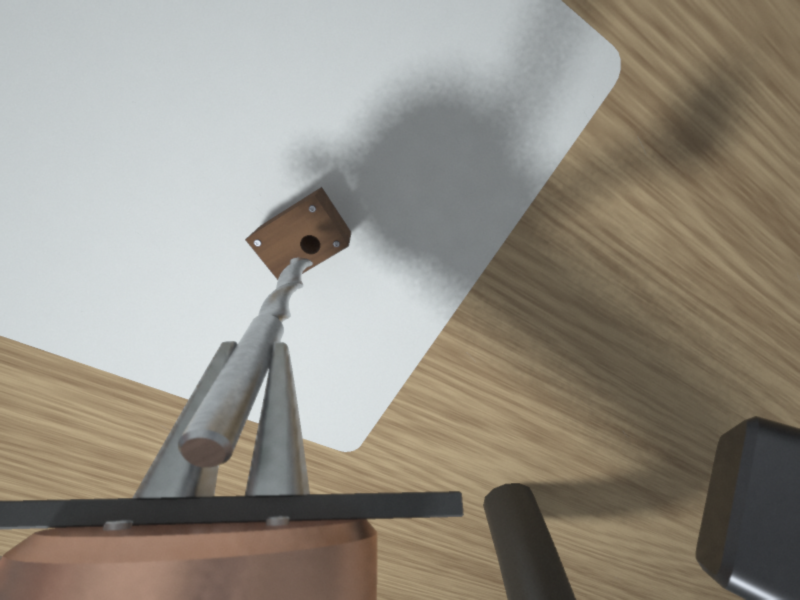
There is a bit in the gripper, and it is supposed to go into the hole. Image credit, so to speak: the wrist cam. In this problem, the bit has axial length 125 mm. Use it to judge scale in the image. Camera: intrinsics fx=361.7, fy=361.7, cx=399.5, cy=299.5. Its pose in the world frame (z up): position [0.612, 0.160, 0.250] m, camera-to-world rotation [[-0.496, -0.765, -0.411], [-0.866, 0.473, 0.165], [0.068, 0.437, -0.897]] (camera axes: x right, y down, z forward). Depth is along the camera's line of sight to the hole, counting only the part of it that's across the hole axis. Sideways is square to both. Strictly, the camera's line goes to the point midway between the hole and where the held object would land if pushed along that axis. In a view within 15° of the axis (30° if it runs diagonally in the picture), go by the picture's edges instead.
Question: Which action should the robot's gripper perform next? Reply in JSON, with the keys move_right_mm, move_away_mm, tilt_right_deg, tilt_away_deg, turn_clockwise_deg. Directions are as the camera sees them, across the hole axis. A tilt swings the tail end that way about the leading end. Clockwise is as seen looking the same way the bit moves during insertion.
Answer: {"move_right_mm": -0.1, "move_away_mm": 0.0, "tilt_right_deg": 0, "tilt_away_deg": 0, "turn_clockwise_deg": 0}

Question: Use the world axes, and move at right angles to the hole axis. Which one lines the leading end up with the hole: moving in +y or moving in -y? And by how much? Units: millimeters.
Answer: +y, 0.1 mm

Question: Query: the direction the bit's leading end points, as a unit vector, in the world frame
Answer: [0.00, 0.00, -1.00]

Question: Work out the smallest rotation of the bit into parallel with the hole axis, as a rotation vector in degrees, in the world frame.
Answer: [0, 0, 0]
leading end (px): (301, 262)
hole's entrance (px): (310, 244)
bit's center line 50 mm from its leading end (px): (279, 304)
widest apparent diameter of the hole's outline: 21 px
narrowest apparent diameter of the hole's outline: 19 px
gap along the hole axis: 31.3 mm
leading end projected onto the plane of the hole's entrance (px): (310, 244)
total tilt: 0°
